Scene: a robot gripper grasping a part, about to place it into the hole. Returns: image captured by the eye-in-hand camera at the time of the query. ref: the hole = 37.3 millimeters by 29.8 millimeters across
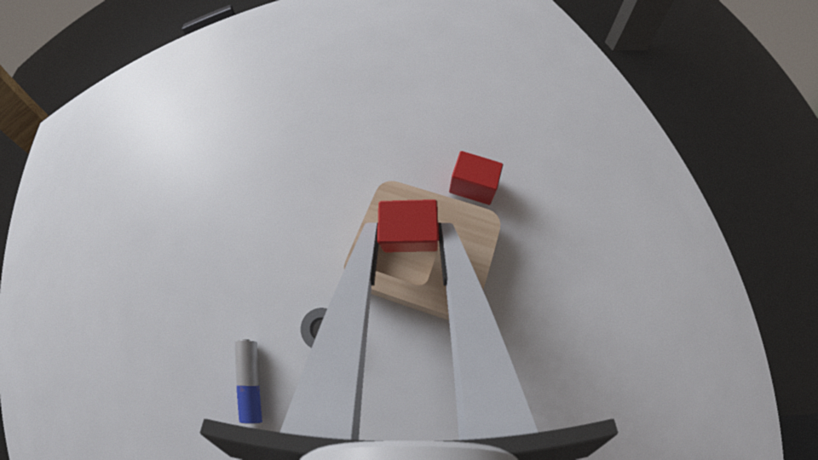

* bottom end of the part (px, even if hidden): (410, 232)
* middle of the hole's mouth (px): (402, 253)
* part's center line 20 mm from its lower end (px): (407, 221)
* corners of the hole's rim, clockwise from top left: (381, 221), (441, 240), (425, 287), (362, 266)
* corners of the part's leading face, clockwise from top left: (385, 215), (435, 214), (436, 250), (384, 251)
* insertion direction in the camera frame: [0.01, 0.39, 0.92]
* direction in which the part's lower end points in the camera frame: [0.06, 0.28, 0.96]
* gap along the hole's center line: 13 mm
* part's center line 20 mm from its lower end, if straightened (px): (409, 217)
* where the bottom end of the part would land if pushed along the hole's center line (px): (410, 240)
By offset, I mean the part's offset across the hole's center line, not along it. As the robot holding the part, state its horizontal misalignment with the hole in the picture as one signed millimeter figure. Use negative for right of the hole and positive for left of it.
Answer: -5 mm
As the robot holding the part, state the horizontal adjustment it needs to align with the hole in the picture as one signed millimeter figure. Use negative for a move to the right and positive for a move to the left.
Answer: +5 mm
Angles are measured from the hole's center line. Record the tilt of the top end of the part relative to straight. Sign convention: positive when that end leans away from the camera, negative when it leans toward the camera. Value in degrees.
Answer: -7°
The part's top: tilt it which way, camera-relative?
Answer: Away from the camera.
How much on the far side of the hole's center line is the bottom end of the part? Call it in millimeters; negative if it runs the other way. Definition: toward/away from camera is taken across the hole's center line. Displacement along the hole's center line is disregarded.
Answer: 7
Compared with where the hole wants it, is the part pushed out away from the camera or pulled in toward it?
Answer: Pushed out
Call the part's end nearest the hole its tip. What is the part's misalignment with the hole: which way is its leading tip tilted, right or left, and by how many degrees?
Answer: Right, 3 degrees
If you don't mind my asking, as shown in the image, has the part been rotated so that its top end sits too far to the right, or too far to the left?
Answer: Its top end sits 3° too far to the left.
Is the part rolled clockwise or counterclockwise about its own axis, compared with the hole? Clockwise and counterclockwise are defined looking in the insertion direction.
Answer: counterclockwise
